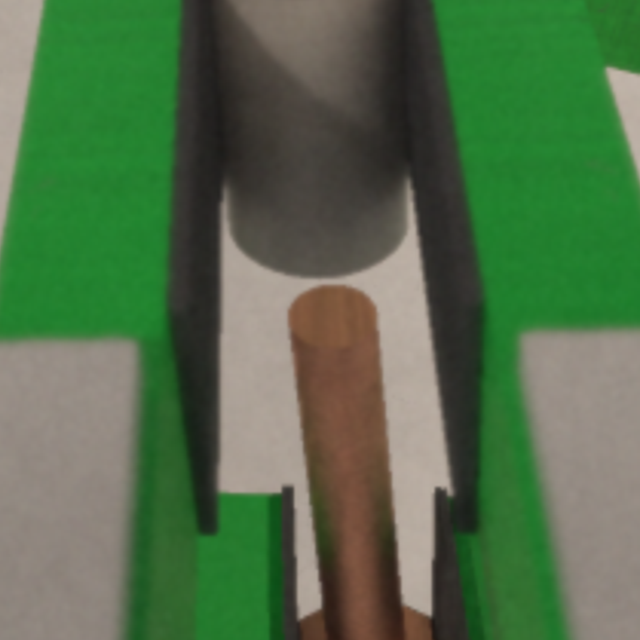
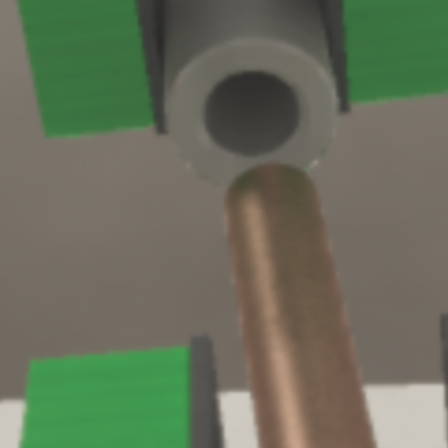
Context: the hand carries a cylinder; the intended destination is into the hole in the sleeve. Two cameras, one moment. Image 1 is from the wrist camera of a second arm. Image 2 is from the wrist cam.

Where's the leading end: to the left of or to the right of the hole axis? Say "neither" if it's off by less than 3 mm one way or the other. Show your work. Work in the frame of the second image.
Leading end at x=271, y=204, hole at x=252, y=118
Gap along the axis ≈ 11.6 mm
Pushed straight in, it lands at x=262, y=133
Its miss has a component of 9.0 px to the right
Scale that way ≈ 11.75 px/mm
Offset = 9.0 / 11.75 = 0.8 mm
Final answer: neither

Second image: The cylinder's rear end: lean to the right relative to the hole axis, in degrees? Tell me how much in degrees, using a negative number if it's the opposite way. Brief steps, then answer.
Leading end at x=271, y=204
20 mm back along its center line: x=299, y=352
If it were straight, that would be at x=288, y=353
The difference has a component of 10.7 px to the right
At about 14.21 px/mm, that's 10.7 / 14.21 = 0.8 mm
Its rear end leans asin(0.8 / 20) = 2° that way, so its leading end points to the left
Final answer: +2

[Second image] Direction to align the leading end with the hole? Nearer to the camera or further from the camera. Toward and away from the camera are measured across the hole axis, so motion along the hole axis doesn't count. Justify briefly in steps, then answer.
The second image: leading end at x=271, y=204, hole at x=252, y=118
The first image: leading end at x=332, y=315, hole at x=317, y=220
Let g be the gap along the axis, d the offset away from the second image's camera, and s the offset to the right in the second image
s ≈ 0.8 mm
In the second image it looks 7.0 mm out along the axis: 0.49 g + 0.87 d = 7.0
In the first image it looks 7.9 mm out along the axis: 0.77 g - 0.63 d = 7.9
Solving: g = 11.5 mm, d = 1.6 mm
Final answer: nearer
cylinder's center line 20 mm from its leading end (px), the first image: x=349, y=482
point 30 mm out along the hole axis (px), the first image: x=333, y=485
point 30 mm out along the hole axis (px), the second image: x=274, y=323
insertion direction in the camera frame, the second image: [0.00, -0.52, 0.85]
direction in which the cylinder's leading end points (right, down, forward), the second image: [-0.04, -0.52, 0.85]
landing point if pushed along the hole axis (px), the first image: x=326, y=207

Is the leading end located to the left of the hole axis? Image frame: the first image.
no

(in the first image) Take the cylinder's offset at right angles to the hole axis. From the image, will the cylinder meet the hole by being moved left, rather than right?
Yes
